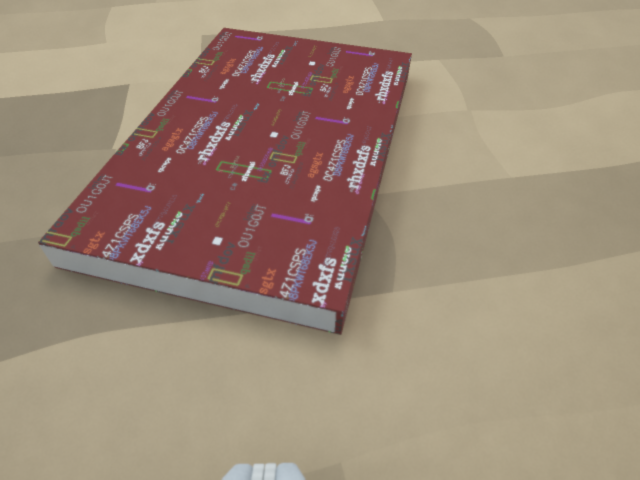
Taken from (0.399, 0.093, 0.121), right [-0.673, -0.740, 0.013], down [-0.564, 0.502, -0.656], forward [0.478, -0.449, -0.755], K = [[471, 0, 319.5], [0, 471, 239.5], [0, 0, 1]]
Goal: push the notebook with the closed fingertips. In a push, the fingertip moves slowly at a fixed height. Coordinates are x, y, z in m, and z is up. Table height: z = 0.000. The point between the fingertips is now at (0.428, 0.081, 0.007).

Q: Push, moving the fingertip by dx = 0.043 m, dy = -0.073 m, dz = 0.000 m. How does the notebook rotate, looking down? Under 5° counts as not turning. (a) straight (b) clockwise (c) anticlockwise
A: c

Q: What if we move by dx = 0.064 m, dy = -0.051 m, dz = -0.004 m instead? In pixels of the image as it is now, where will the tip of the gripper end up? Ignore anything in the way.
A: (269, 221)

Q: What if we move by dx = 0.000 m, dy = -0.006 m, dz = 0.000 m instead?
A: (286, 453)

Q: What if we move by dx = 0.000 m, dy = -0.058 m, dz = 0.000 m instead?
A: (428, 323)
